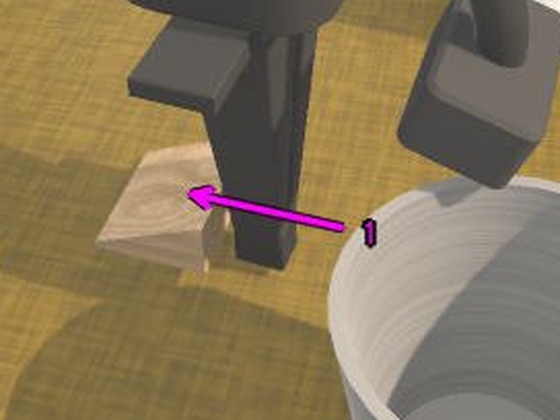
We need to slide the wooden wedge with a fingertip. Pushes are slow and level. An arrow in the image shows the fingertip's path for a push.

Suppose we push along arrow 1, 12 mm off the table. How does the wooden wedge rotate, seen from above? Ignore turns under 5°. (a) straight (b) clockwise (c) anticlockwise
a
